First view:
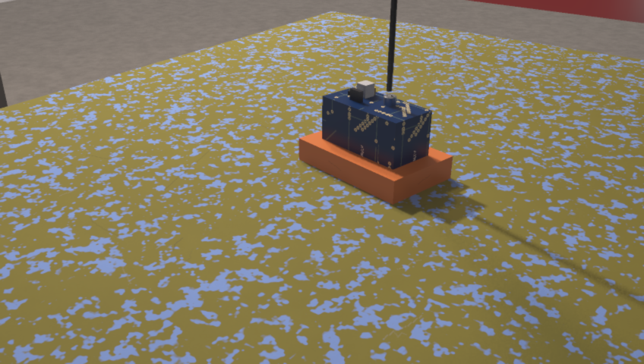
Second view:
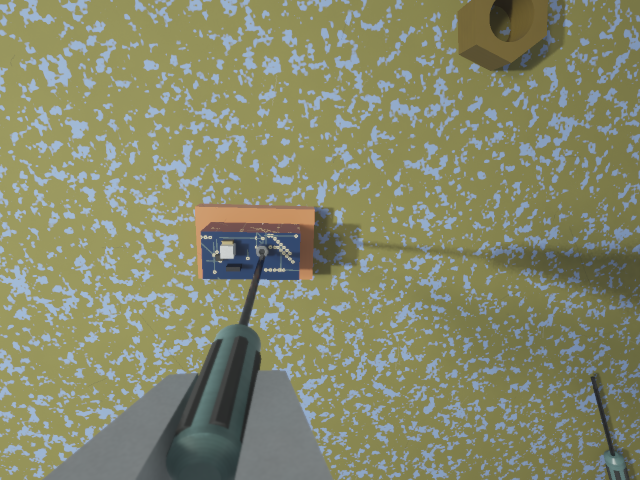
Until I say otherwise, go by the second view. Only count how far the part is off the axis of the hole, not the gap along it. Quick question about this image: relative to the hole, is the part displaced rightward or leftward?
It's displaced rightward.
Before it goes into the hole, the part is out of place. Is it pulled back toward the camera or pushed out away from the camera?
Pushed out
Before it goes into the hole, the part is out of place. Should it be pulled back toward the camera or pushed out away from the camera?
Pulled back
